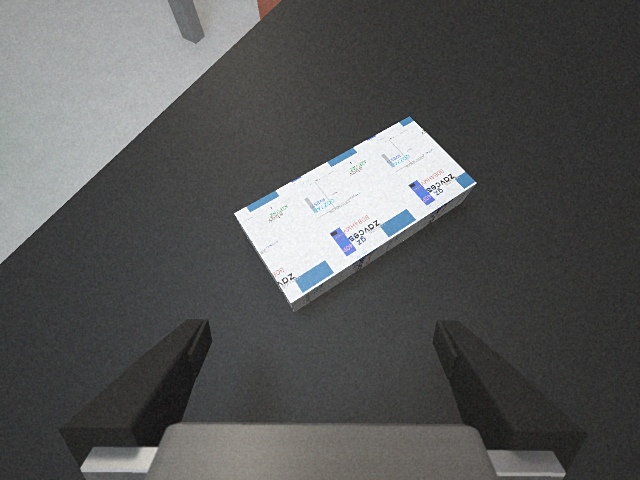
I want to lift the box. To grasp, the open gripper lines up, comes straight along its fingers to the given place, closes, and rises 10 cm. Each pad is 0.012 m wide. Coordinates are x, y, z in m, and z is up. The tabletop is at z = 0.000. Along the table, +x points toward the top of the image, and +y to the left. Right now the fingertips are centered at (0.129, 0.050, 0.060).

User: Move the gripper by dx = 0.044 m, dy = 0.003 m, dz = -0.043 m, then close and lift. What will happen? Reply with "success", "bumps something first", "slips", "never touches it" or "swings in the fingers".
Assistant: slips

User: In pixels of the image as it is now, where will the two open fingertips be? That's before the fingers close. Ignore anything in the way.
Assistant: (237, 261) and (394, 262)
